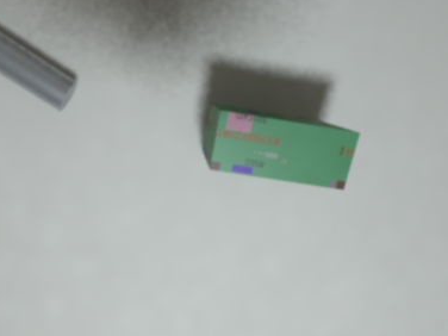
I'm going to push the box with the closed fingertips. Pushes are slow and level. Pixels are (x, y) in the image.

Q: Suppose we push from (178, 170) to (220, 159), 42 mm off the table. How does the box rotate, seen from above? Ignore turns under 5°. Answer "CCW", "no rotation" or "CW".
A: no rotation
